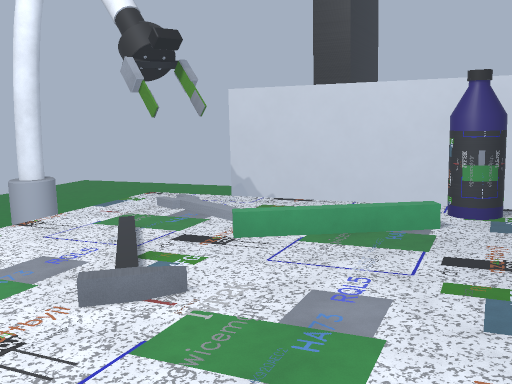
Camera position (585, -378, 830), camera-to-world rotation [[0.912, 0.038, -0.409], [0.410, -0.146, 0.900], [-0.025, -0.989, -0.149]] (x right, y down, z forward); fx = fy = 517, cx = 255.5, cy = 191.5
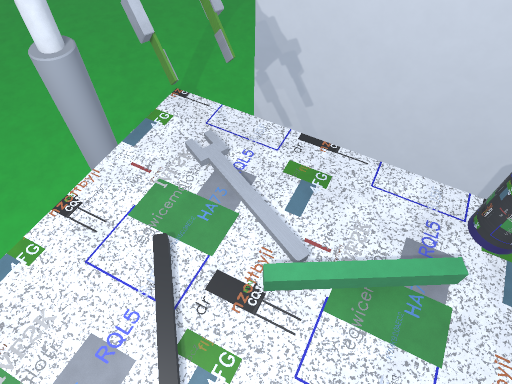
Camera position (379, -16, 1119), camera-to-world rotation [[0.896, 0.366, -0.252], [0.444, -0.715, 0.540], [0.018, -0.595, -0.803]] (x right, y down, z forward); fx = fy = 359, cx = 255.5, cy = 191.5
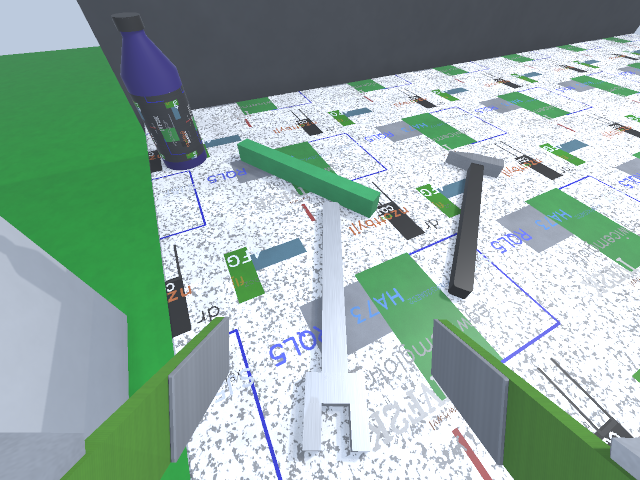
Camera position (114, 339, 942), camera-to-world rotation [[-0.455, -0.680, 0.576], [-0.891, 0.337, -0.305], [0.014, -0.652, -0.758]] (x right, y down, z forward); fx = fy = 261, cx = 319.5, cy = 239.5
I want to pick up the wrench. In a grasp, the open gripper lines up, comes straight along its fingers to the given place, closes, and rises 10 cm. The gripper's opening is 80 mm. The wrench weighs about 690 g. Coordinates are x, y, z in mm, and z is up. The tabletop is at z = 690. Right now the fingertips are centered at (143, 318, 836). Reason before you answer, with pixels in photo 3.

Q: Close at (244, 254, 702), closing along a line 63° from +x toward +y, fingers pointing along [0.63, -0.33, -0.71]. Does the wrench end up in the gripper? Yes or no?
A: Open fingertips: (295, 275) and (369, 276)
Their height above the table: 12 mm
Way in: clear.
The fingers overlap it by 12 mm from their tips.
Width at the pads: 21 mm
Once gripped, the pads press on it head-on.
Weight: about 690 g
Center of mass: (332, 300)
The pads can hold that.
Answer: Yes
